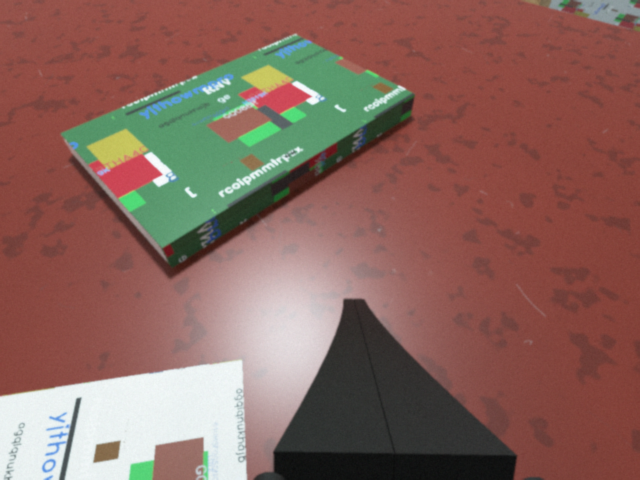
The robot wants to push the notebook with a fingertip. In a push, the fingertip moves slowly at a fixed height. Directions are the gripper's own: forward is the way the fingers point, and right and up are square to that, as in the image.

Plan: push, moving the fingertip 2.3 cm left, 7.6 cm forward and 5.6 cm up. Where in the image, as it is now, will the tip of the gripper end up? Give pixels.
(300, 139)

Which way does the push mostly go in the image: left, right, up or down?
up

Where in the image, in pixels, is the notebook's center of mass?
(248, 123)

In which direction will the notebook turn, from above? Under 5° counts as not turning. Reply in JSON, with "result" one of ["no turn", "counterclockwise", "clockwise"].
{"result": "counterclockwise"}

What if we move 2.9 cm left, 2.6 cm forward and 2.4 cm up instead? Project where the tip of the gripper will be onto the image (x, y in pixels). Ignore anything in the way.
(278, 222)
